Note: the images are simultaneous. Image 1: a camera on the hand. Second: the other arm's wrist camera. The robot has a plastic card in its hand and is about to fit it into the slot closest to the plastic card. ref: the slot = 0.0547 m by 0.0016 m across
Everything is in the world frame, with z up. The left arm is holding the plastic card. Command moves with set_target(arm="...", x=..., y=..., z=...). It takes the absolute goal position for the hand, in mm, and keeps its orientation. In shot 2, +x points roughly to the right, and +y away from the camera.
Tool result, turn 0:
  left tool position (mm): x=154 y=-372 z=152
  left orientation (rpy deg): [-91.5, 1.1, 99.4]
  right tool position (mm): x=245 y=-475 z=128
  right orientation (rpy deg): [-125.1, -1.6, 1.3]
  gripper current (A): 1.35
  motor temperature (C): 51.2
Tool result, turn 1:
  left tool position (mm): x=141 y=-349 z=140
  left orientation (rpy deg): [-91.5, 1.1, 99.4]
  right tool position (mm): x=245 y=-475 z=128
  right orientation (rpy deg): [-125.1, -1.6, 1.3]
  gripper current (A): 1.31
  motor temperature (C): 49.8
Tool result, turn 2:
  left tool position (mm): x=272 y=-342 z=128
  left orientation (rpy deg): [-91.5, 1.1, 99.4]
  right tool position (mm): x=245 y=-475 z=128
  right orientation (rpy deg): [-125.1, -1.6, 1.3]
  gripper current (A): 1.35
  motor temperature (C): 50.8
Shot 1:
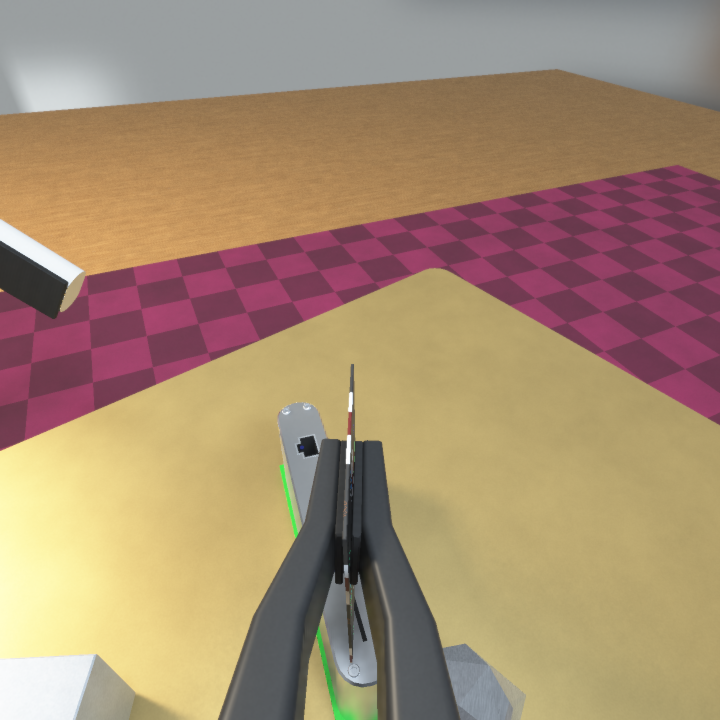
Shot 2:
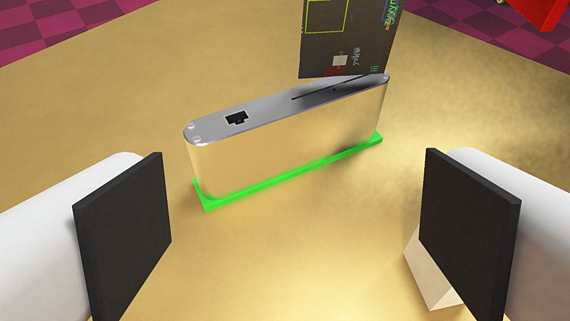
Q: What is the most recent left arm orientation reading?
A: [-91.5, 1.1, 99.4]
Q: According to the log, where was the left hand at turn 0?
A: x=154 y=-372 z=152
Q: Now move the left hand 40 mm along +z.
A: set_target(arm="left", x=272, y=-342, z=168)
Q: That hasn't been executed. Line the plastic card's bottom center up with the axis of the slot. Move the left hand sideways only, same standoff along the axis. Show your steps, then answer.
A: Now at x=272 y=-342 z=128
Move by x=-6 y=-5 z=0
x: 272 - 6 = 266
y: -342 - 5 = -347
z: 128 + 0 = 128
Answer: set_target(arm="left", x=266, y=-347, z=128)
